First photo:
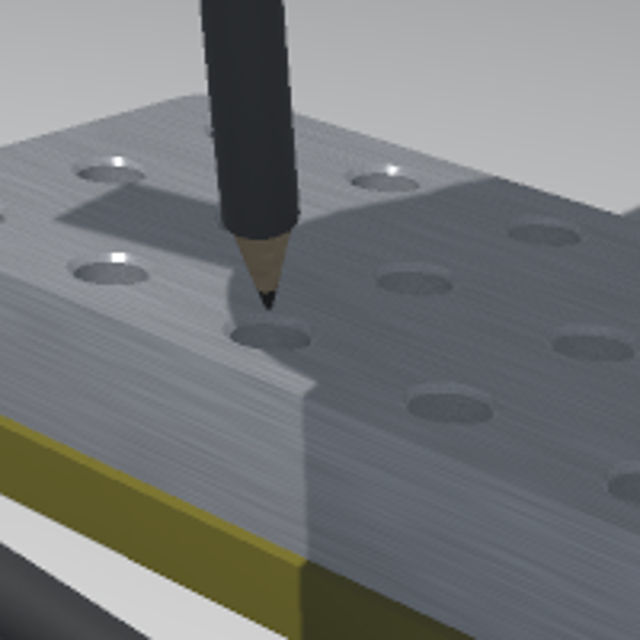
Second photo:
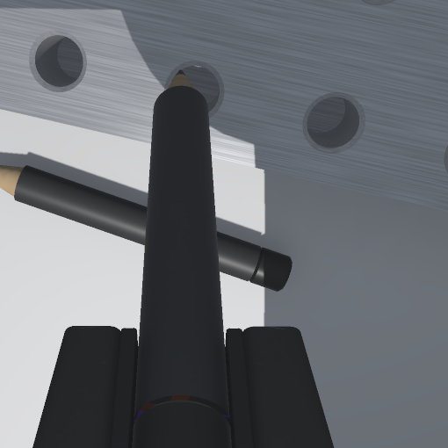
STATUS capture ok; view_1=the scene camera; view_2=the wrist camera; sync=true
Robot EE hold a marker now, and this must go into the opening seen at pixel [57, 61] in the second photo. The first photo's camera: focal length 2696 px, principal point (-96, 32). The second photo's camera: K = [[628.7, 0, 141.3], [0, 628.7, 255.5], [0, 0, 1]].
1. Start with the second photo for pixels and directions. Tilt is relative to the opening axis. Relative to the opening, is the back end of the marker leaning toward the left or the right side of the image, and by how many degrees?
Toward the right side, 5 degrees
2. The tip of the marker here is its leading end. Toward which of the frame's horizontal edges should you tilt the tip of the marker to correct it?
Toward the bottom edge
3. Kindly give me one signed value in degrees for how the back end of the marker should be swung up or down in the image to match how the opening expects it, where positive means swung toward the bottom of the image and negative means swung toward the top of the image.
-21°
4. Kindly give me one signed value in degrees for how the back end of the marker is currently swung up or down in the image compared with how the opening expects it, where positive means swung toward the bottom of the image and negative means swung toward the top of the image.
+21°
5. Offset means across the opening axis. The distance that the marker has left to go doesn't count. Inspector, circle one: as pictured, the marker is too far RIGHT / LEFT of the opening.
Right
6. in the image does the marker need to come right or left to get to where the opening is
left
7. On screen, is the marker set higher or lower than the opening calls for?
lower
